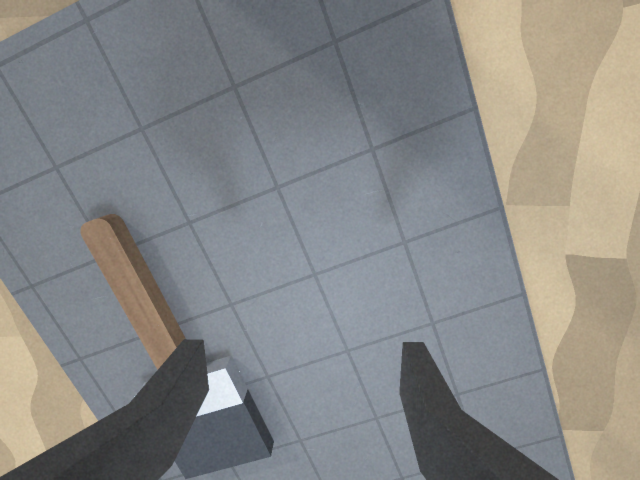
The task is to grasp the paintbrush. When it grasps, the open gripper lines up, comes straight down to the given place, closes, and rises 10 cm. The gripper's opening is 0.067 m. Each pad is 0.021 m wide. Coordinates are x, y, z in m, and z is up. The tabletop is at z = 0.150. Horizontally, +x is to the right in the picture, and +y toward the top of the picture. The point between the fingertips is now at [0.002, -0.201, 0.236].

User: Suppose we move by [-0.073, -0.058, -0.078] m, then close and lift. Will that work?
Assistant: Yes

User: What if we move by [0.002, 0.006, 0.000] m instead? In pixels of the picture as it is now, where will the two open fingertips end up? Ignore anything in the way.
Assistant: [210, 351] and [408, 353]

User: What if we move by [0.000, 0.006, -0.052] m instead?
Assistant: [242, 288] and [381, 289]
